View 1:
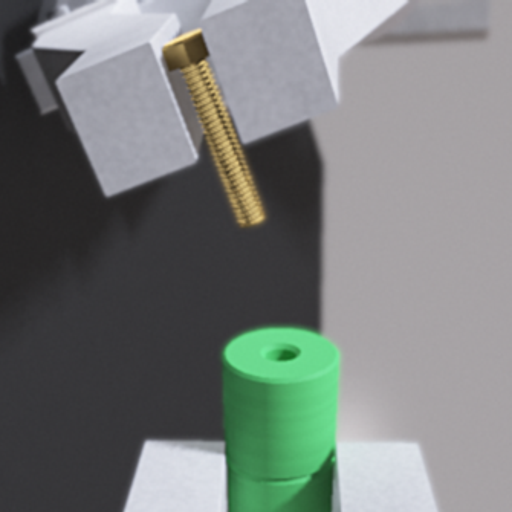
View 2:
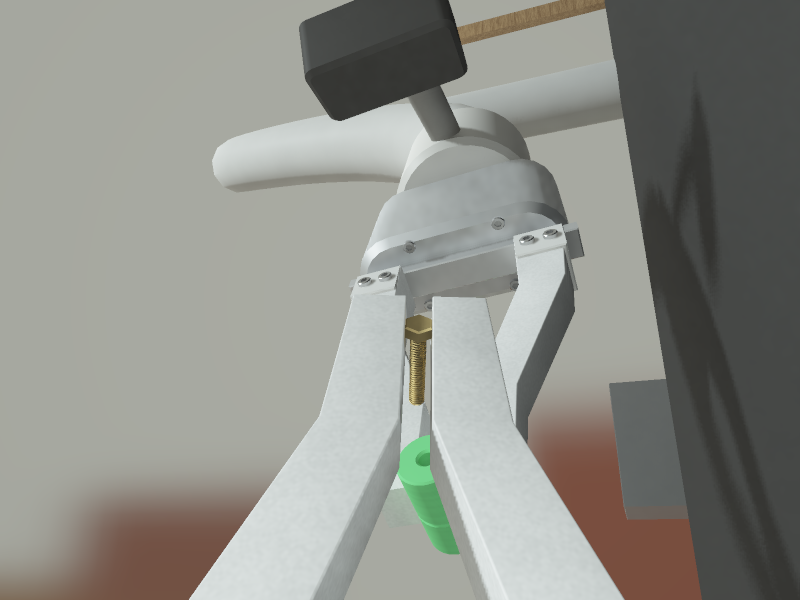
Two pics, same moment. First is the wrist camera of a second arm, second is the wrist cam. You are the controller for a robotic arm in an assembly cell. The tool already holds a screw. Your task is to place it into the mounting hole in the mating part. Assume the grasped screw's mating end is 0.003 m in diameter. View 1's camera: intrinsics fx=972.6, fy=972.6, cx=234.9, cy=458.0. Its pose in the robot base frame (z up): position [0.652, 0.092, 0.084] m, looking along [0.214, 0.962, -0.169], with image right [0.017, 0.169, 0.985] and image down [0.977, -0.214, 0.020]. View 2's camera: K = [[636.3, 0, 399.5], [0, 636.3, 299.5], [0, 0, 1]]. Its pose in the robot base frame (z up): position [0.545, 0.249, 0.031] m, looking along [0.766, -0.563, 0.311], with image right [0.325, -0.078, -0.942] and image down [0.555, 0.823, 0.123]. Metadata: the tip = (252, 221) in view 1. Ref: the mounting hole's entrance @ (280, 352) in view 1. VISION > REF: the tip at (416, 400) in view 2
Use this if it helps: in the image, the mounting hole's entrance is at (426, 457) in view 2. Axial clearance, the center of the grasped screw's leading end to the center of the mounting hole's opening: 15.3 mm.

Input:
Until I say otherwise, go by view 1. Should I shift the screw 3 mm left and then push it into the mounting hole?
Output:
No. That move goes the wrong way. Swing the screw's rear end 20° right and 4° to the near side, pivoting on its tip. Shift the screw 3 mm right. Then slide it straight in.
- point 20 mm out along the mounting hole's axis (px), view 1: (281, 176)
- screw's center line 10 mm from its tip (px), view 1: (218, 129)
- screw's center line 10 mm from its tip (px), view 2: (417, 361)
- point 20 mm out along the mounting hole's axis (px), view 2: (393, 386)
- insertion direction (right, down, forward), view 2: [0.33, 0.80, 0.50]
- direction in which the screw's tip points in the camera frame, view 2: [0.00, 0.80, 0.60]
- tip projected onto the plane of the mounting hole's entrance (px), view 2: (440, 454)
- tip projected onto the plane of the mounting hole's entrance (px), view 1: (254, 352)
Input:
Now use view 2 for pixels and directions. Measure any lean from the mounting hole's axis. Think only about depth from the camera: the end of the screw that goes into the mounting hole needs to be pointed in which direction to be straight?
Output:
Toward the camera
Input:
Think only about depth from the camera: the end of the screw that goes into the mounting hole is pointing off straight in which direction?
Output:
Away from the camera
